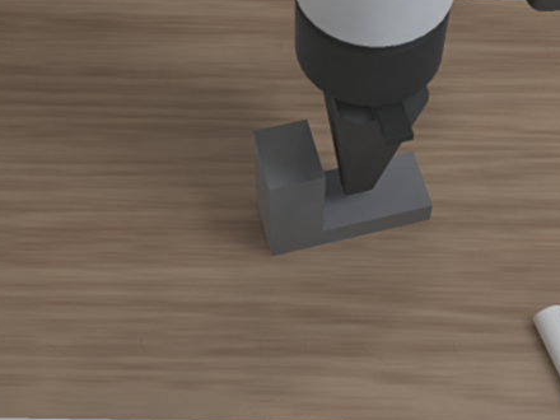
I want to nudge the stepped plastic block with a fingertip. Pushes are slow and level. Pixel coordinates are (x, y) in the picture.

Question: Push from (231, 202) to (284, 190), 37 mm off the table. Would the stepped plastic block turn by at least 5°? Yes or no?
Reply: No
